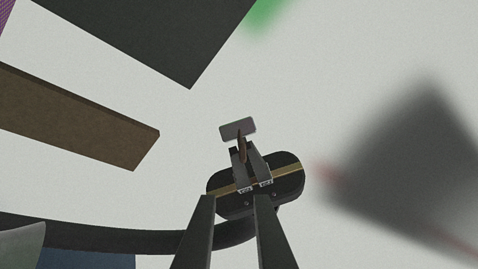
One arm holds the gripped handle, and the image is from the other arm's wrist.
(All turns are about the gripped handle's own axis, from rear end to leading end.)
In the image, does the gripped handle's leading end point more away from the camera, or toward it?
Toward

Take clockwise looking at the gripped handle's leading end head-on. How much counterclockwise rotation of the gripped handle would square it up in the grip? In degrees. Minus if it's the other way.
16

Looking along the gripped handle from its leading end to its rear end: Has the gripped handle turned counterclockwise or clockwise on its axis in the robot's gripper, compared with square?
Clockwise

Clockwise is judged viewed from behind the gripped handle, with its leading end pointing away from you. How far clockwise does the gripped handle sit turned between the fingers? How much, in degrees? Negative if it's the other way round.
-16
